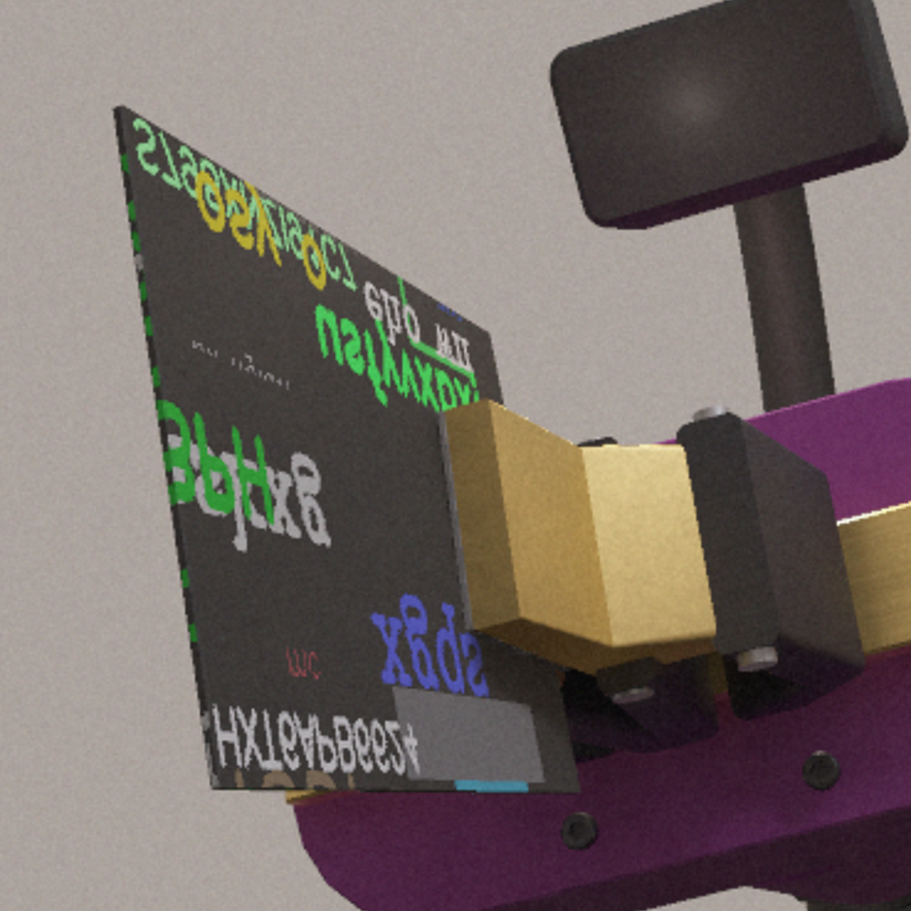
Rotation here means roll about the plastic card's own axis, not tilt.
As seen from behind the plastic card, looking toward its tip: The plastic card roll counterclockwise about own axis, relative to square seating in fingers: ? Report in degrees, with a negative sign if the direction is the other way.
-1
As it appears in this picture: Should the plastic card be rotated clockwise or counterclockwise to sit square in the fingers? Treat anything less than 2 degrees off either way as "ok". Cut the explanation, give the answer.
ok
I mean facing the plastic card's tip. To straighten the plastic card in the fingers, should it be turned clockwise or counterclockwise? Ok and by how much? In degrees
1 degree clockwise
